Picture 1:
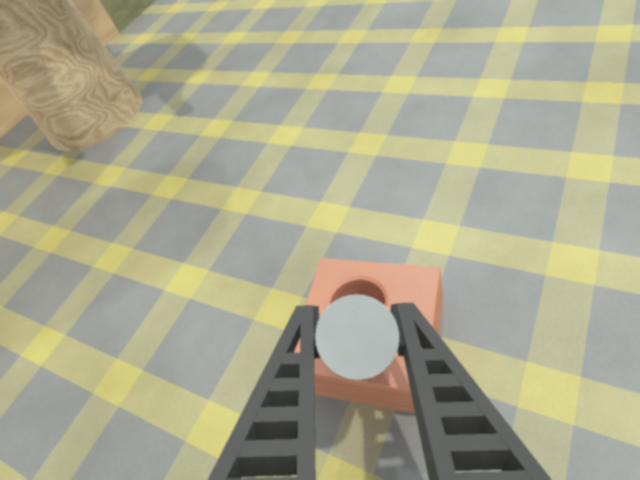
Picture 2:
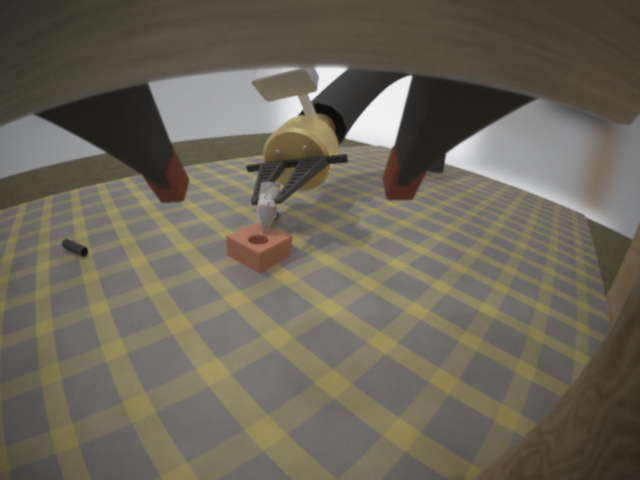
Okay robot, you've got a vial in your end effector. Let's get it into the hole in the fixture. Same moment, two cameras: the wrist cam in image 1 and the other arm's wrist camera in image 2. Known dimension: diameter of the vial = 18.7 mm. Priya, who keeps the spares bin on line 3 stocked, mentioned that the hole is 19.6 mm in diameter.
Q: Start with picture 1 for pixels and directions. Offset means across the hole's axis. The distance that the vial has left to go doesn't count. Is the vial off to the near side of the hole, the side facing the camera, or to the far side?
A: near
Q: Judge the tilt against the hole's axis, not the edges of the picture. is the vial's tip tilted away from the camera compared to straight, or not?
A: yes
